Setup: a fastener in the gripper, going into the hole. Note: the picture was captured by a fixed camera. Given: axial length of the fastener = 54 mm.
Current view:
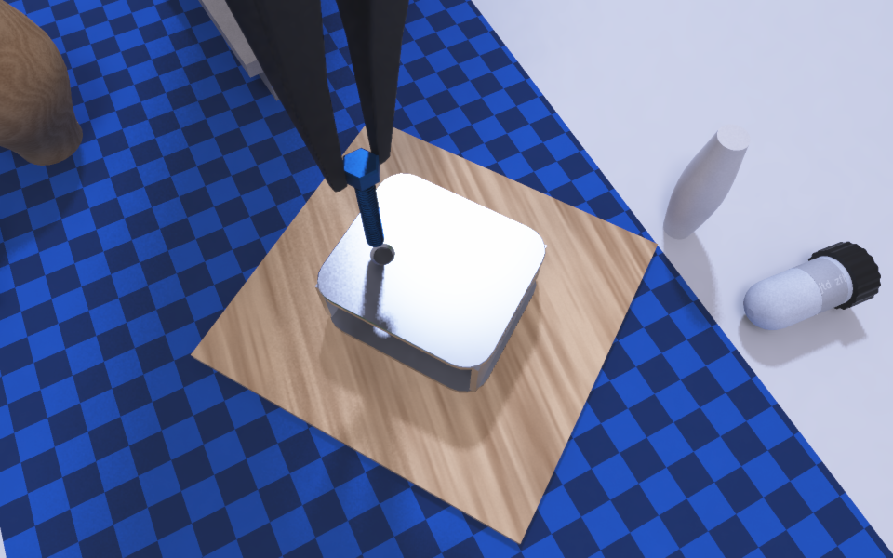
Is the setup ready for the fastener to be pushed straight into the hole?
Not yet. Shift the fastener 0.18 cm right and 0.20 cm to the near side. Then guide it straight in.
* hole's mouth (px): [382, 254]
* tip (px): [375, 239]
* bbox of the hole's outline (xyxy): [372, 245, 392, 262]
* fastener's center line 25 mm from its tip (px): [369, 207]
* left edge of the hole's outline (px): [373, 256]
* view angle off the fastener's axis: 30°
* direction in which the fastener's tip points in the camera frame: [0.00, 0.44, 0.90]
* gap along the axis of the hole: 1.00 cm
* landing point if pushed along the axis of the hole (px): [377, 251]
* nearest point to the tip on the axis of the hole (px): [380, 242]
